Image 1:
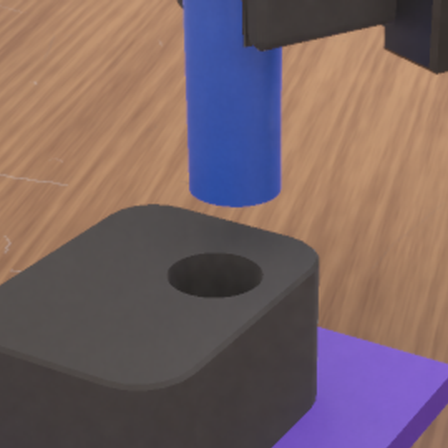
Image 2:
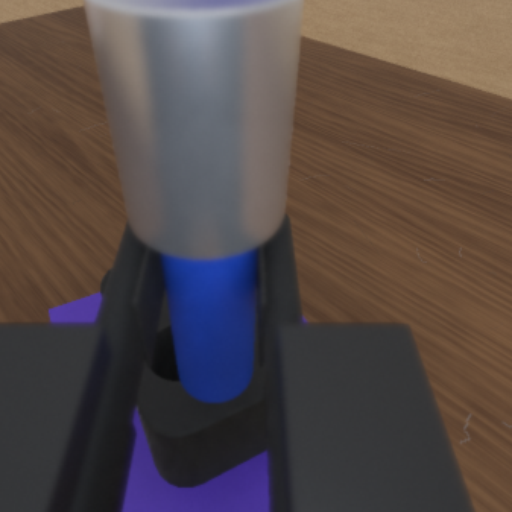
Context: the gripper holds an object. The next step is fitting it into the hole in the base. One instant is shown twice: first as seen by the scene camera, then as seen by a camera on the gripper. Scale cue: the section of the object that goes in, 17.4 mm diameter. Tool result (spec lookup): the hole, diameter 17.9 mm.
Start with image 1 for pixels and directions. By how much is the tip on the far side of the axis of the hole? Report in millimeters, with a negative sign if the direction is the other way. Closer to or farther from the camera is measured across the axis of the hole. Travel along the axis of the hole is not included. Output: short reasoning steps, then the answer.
Image 1: tip at (235, 188), hole at (215, 274)
Image 2: tip at (215, 367), hole at (179, 350)
Let g be the gap along the axis, d the offset away from image 1's camera, and s the offset to the right in image 1
s ≈ 4.1 mm
In image 1 it looks 16.3 mm out along the axis: 0.89 g + 0.47 d = 16.3
In image 2 it looks -5.3 mm out along the axis: 0.57 g - 0.59 d - 0.58 s = -5.3
Solving: g = 10.4 mm, d = 15.0 mm
So: 15.0
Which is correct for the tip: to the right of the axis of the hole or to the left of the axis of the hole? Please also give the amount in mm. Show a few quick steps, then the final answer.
Tip at (235, 188), hole at (215, 274)
Gap along the axis ≈ 10.5 mm
Pushed straight in, it lands at (236, 238)
Its miss has a component of 21.7 px right
Scale that way ≈ 5.27 px/mm
Offset = 21.7 / 5.27 = 4.1 mm
So: 4.1 mm right
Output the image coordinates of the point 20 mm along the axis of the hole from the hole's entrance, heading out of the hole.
(212, 173)
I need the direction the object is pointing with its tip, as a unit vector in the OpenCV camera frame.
[-0.04, 0.82, 0.58]
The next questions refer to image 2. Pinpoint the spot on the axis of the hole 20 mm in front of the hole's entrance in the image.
(172, 302)
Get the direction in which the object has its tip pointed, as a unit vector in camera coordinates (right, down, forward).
[-0.01, 0.77, 0.64]
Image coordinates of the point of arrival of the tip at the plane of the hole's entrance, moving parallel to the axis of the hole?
(217, 390)
